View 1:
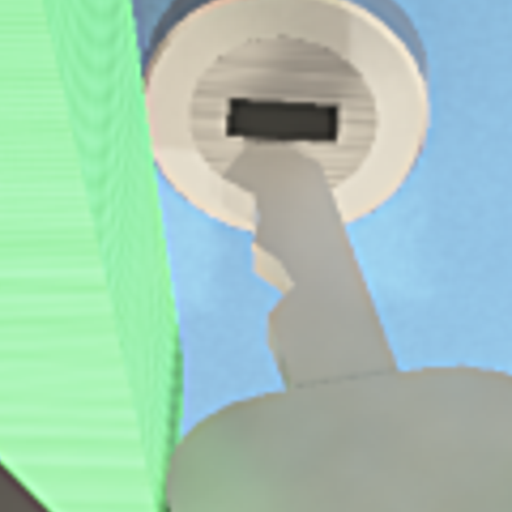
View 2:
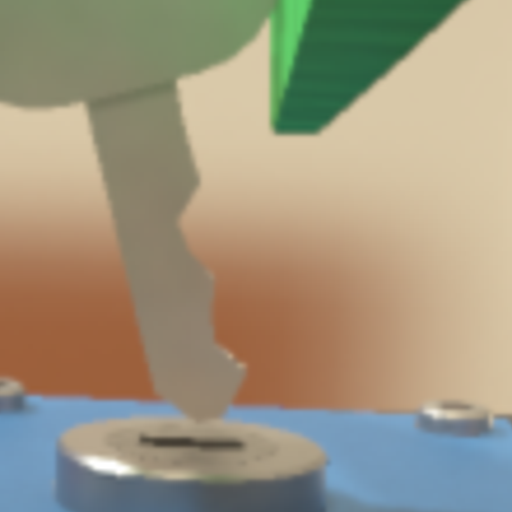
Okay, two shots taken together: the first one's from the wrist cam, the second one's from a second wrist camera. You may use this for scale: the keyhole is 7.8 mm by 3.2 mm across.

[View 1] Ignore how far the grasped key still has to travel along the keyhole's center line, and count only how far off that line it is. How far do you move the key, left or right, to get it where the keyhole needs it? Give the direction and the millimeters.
1 mm right
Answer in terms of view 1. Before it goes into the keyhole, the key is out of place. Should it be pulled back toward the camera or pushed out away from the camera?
Pulled back
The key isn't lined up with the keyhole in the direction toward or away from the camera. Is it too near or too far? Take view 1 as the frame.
Too far
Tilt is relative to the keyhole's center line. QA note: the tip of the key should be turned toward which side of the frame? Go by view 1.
Right
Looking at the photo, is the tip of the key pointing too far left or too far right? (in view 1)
It's pointing too far left.
